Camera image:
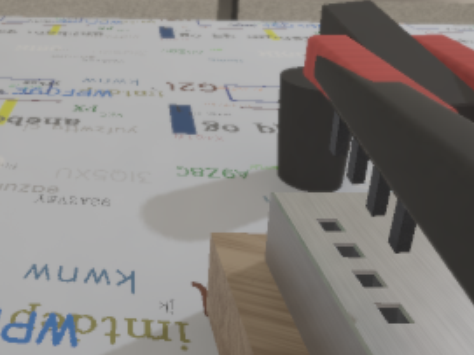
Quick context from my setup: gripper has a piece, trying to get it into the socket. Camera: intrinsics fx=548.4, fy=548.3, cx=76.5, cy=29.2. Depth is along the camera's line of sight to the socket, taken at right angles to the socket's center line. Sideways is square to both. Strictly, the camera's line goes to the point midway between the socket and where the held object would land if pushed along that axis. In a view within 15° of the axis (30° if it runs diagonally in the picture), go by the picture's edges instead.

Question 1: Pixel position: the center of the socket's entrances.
(358, 263)

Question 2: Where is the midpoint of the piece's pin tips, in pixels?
(365, 194)

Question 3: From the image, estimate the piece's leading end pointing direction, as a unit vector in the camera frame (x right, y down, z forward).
[0.11, 0.88, 0.47]

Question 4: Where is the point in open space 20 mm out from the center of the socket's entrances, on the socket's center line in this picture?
(372, 164)

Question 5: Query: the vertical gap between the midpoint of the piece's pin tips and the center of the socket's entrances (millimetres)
10.7 mm

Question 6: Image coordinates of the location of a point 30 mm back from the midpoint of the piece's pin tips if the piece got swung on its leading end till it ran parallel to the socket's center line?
(386, 40)

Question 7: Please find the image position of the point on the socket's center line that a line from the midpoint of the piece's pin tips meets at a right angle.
(366, 211)

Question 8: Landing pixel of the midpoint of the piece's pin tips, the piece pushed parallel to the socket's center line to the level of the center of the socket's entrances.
(358, 244)

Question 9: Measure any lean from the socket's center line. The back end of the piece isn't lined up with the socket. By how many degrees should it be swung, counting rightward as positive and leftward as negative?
-2°

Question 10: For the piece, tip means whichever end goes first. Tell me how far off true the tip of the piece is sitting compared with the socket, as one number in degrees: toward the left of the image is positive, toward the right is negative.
2°

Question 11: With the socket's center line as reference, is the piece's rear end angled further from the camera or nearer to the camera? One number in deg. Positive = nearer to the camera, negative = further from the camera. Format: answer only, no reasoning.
+15

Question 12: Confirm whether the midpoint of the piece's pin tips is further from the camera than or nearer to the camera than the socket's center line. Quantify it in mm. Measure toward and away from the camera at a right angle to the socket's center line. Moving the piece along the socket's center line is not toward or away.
further, 6.2 mm

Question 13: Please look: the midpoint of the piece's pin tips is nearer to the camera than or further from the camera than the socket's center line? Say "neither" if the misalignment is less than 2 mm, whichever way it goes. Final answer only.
further
